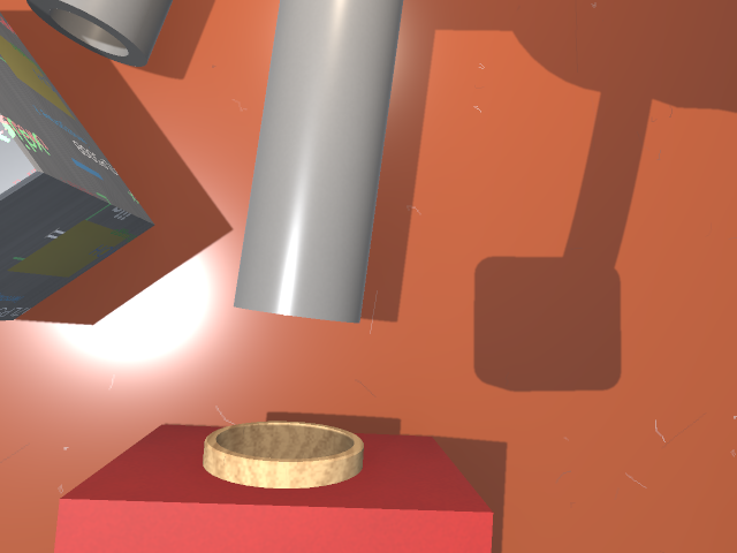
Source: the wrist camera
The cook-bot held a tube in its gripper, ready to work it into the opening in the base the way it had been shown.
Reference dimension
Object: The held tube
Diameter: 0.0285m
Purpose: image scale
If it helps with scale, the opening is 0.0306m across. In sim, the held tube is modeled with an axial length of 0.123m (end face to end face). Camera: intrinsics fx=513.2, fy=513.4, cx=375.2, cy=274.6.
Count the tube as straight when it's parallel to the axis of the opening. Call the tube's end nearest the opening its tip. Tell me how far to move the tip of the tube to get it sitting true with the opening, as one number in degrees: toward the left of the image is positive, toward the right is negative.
-4°
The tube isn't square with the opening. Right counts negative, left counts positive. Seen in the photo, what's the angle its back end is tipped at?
-4°
